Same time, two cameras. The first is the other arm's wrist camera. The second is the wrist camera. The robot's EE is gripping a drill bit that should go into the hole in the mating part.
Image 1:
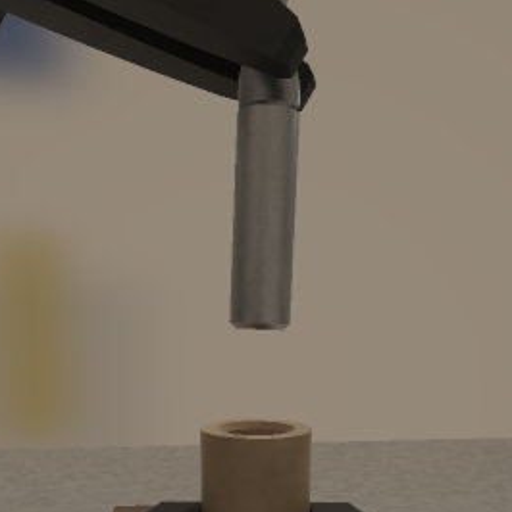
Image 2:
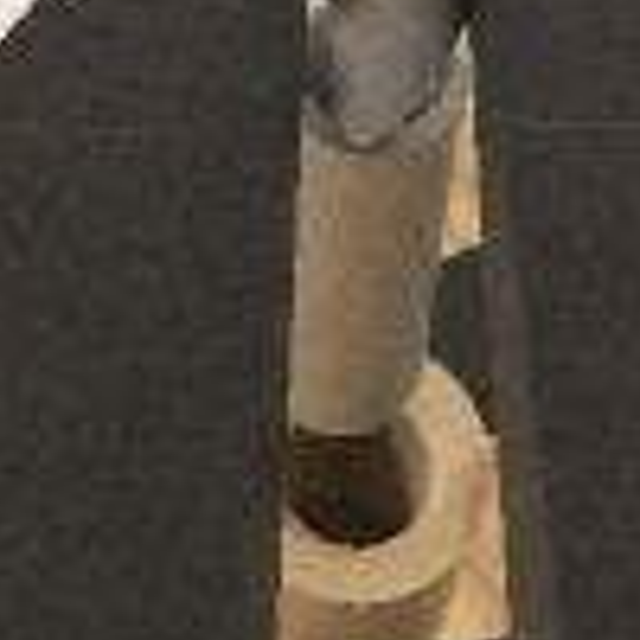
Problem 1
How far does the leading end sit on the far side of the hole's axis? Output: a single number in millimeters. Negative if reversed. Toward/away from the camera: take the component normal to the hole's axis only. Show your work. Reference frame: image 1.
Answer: Image 1: leading end at [259, 329], hole at [256, 427]
Image 2: leading end at [342, 364], hole at [358, 463]
Let g be the gap along the axis, d the offset away from image 1's camera, and s the offset to the right in image 1
s ≈ 0.4 mm
In image 1 it looks 14.9 mm out along the axis: 0.98 g + 0.18 d = 14.9
In image 2 it looks -2.2 mm across the axis (right is positive): -0.91 d - 0.41 s = -2.2
Solving: g = 14.8 mm, d = 2.2 mm
Answer: 2.2

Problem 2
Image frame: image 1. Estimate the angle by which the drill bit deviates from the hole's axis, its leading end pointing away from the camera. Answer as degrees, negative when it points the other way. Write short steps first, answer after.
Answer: If it were straight, the drill bit would be seen about 88° from end-on
It's seen about 90° from end-on
Its back end leans 90 - 88 = 2° away from the camera, so its leading end points toward the camera
Answer: -2

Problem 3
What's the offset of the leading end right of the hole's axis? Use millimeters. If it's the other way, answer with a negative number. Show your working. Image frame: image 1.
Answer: Leading end at [259, 329], hole at [256, 427]
Gap along the axis ≈ 14.7 mm
Pushed straight in, it lands at [258, 425]
Its miss has a component of 2.5 px right
Scale that way ≈ 6.56 px/mm
Offset = 2.5 / 6.56 = 0.4 mm
Answer: 0.4

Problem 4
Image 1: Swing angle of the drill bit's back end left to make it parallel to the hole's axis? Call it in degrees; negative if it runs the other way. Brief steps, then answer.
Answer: Leading end at [259, 329]
30 mm back along its center line: [268, 124]
If it were straight, that would be at [261, 121]
The difference has a component of 6.7 px right
At about 6.88 px/mm, that's 6.7 / 6.88 = 1.0 mm
Its back end leans asin(1.0 / 30) = 2° that way, so its leading end points left
Answer: 2
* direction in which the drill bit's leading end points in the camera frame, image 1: [-0.04, 0.99, 0.11]
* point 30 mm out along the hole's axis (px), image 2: [410, 242]
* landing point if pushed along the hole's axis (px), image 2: [321, 463]

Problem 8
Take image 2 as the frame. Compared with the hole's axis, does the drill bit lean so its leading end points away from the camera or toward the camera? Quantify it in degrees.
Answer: toward, 1 deg
